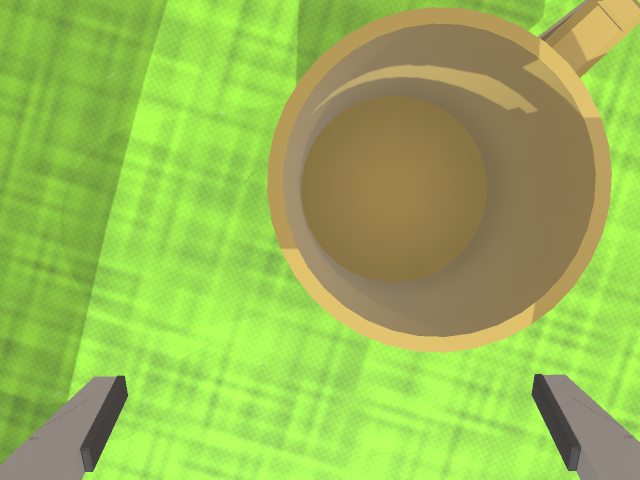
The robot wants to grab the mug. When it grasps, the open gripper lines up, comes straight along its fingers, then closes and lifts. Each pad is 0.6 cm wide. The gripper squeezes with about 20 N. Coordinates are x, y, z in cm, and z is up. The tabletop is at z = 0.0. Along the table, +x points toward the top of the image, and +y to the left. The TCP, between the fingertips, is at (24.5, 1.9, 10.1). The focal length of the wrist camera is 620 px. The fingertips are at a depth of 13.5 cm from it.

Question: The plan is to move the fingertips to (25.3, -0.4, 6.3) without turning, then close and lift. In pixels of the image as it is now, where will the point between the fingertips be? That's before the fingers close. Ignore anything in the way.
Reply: (411, 318)

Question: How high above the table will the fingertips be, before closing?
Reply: 6.3 cm

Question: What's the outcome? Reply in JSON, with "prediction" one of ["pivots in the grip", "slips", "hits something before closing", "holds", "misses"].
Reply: {"prediction": "slips"}

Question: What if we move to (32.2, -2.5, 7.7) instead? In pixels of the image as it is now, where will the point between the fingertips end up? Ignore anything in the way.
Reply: (510, 49)

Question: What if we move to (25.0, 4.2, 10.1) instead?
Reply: (223, 362)

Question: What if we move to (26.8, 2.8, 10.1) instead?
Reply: (288, 280)
